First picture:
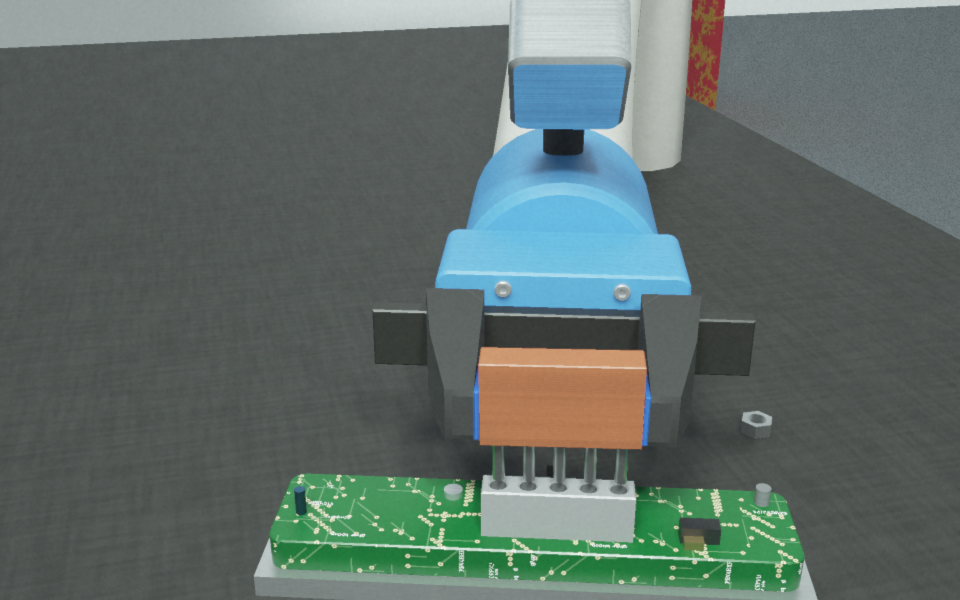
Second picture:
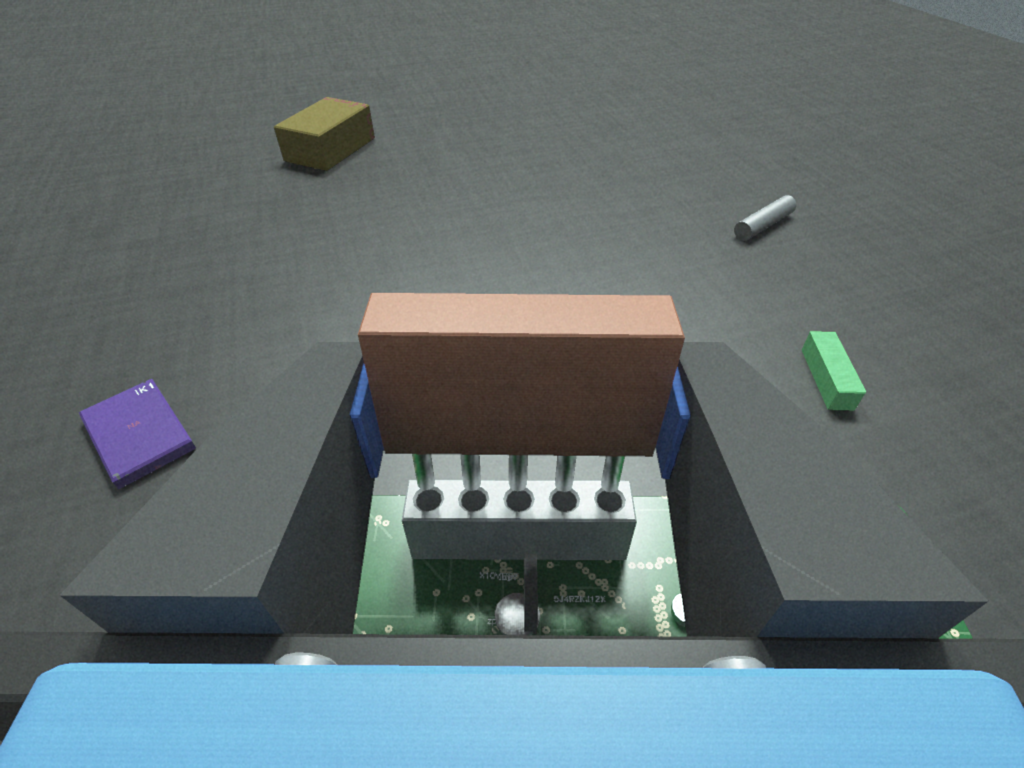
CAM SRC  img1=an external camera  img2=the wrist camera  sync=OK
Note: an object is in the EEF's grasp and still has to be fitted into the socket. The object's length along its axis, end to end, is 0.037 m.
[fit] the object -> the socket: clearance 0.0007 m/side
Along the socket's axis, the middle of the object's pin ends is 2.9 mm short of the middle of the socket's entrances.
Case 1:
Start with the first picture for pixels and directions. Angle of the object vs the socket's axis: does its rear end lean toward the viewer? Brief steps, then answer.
Leading end at (559, 479)
30 mm back along its center line: (561, 381)
If it were straight, that would be at (563, 379)
The difference has a component of 2.1 px toward the viewer
At about 1.91 px/mm, that's 2.1 / 1.91 = 1.1 mm
Its rear end leans asin(1.1 / 30) = 2° that way, so its leading end points away from the viewer
Answer: yes
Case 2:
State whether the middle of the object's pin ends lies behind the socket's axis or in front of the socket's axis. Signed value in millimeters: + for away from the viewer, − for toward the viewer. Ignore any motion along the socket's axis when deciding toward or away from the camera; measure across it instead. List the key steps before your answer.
The first picture: leading end at (559, 479), socket at (558, 486)
The second picture: leading end at (517, 483), socket at (519, 499)
Let g be the gap along the axis, d the offset away from the first picture's camera, and s the offset to the right in the first picture
s ≈ 0.2 mm
In the first picture it looks 1.8 mm out along the axis: 0.83 g + 0.56 d = 1.8
In the second picture it looks 2.6 mm out along the axis: 0.55 g - 0.84 d + 0.02 s = 2.6
Solving: g = 3.0 mm, d = -1.2 mm
Answer: -1.2
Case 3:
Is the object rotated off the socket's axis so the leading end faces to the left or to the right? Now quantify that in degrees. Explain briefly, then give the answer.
Leading end at (559, 479)
30 mm back along its center line: (561, 381)
If it were straight, that would be at (563, 379)
The difference has a component of 1.4 px to the left
At about 3.99 px/mm, that's 1.4 / 3.99 = 0.4 mm
Its rear end leans asin(0.4 / 30) = 1° that way, so its leading end points to the right
Answer: 1 deg right
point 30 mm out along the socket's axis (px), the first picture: (561, 387)
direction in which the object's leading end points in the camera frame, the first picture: [0.01, 0.90, 0.44]
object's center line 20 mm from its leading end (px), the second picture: (519, 403)
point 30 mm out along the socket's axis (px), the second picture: (519, 379)
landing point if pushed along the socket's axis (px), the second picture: (517, 493)
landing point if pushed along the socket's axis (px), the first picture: (559, 488)
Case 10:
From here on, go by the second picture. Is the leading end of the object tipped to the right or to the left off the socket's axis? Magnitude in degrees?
1 deg left
